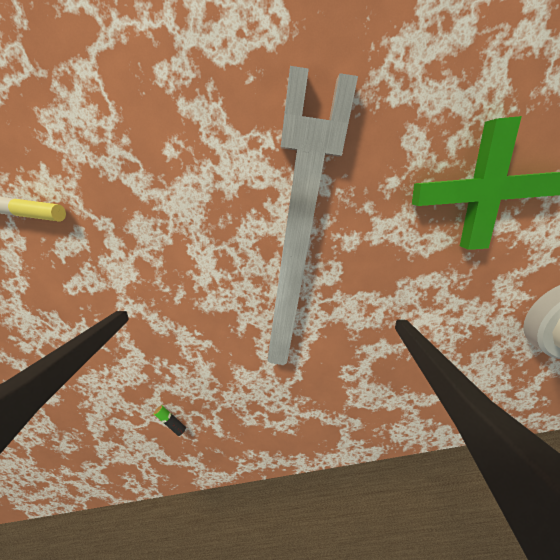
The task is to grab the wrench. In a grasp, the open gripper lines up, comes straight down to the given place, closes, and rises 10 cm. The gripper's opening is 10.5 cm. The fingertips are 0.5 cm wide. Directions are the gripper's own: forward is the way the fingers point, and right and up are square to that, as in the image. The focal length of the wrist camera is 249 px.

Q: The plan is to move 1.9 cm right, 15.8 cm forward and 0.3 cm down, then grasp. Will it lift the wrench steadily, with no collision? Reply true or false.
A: true

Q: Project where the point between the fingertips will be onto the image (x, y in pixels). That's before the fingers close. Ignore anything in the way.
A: (297, 236)

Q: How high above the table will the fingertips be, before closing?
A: 0.7 cm
